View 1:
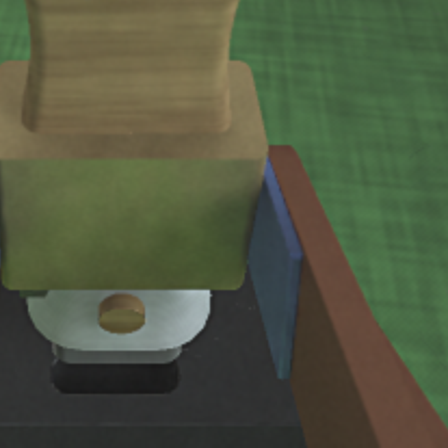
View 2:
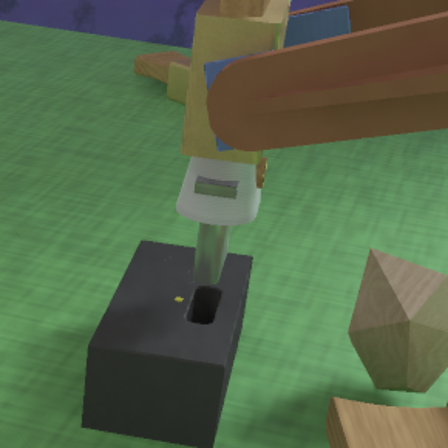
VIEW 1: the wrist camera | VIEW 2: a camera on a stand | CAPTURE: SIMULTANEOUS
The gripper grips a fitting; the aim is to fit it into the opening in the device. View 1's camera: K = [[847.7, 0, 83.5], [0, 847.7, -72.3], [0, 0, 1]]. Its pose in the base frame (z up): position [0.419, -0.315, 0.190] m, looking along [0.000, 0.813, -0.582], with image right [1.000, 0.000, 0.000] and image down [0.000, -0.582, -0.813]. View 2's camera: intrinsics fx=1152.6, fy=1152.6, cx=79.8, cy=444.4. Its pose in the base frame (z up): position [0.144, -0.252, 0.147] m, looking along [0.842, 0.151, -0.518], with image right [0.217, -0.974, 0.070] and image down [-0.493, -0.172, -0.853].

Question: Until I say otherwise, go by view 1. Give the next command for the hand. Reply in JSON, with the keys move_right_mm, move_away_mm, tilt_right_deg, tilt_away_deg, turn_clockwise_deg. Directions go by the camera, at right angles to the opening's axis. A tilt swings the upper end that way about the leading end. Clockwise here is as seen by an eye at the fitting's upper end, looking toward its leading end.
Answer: {"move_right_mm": 0.0, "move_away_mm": 0.1, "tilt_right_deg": 0, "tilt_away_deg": 0, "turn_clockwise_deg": 0}
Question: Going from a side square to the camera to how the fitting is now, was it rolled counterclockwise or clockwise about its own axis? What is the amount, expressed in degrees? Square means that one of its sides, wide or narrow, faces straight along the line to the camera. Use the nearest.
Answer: counterclockwise, 4°
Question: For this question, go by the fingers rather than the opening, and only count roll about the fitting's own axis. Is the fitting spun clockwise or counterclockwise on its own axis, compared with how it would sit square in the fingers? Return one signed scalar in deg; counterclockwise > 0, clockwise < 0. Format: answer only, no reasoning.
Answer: 0
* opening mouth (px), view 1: (115, 373)
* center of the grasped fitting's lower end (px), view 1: (116, 346)
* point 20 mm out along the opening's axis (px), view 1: (117, 317)
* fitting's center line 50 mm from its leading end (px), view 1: (123, 174)
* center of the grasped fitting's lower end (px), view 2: (209, 267)
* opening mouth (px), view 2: (204, 304)
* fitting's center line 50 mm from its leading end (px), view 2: (237, 70)
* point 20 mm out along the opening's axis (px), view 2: (214, 232)
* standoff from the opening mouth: 10.4 mm
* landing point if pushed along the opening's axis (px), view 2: (204, 304)
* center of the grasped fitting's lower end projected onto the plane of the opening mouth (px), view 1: (115, 374)
